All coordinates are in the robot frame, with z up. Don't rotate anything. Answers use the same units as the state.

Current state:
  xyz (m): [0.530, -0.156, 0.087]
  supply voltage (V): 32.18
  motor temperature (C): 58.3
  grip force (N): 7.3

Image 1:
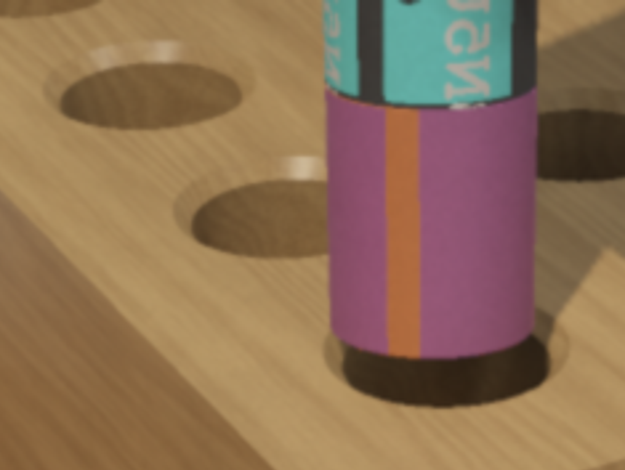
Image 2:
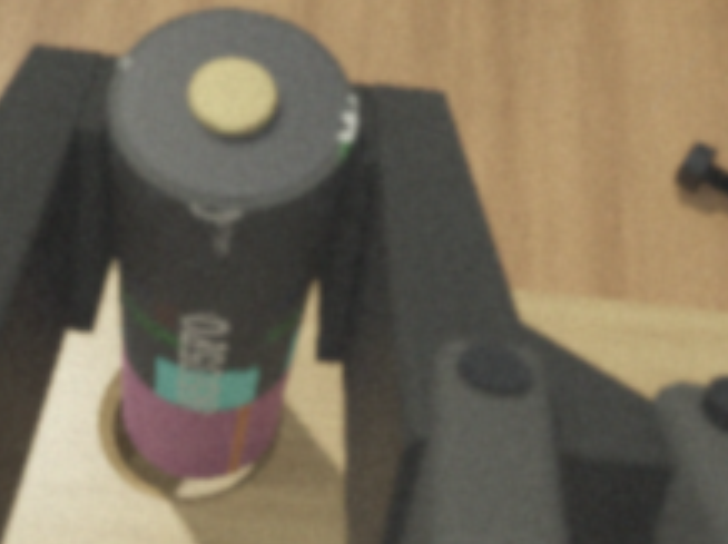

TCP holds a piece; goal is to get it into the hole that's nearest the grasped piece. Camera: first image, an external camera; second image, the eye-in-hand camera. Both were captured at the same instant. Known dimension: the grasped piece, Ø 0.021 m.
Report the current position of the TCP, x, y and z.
[0.530, -0.156, 0.087]
